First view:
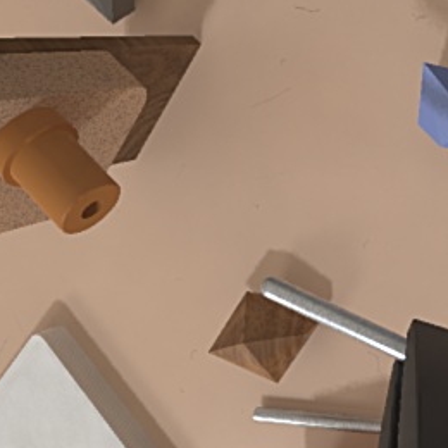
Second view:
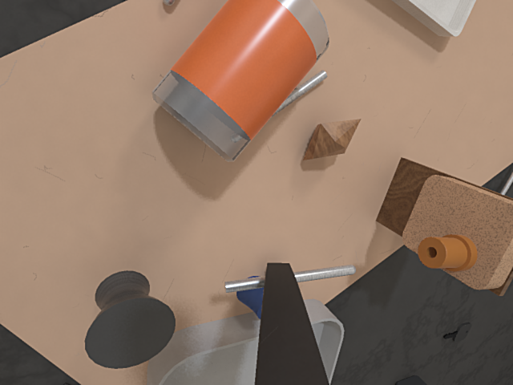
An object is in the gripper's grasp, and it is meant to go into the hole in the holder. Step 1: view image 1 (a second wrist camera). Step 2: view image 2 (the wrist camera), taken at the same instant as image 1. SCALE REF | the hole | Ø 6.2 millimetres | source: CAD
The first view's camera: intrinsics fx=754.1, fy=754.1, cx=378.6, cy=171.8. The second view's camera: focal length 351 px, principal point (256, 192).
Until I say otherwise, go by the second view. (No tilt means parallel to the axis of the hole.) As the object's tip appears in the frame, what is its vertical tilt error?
Tip tilted up
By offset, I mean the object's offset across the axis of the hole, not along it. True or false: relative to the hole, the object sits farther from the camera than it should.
True
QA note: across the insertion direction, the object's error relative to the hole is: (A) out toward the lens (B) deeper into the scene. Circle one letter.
B
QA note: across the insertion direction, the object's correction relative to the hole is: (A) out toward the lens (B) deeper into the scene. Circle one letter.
A
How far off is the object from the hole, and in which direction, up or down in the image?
9 mm down
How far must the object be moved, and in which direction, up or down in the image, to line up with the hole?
9 mm up
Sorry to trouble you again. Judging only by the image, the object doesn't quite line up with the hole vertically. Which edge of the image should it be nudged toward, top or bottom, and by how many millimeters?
Top, 9 mm
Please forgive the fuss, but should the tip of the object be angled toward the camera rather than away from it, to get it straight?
No
